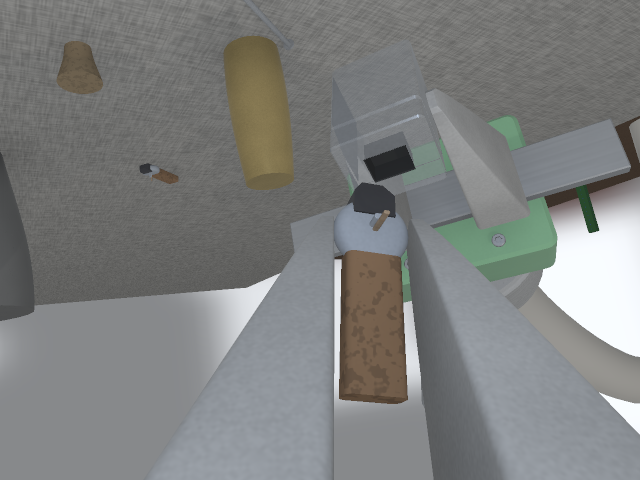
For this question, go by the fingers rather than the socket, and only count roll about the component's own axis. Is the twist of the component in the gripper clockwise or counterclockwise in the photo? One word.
clockwise

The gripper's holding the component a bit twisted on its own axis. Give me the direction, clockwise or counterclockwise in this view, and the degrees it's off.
Clockwise, 12.4°

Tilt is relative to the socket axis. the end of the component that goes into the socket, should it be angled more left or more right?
left

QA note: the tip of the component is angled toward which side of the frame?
Right

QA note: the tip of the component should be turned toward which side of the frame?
Left

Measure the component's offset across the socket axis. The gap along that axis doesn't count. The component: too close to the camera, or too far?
Too far

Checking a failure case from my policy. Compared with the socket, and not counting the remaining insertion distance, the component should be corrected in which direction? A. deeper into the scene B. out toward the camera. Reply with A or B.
B

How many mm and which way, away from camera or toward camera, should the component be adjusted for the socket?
2 mm toward the camera.

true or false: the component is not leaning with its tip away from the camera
true

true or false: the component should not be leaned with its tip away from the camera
false

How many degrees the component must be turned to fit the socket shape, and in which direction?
39.5° counterclockwise

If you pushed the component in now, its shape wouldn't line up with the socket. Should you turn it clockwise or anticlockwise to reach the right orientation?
Turn it anticlockwise.

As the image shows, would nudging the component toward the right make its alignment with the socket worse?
No

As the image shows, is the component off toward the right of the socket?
No
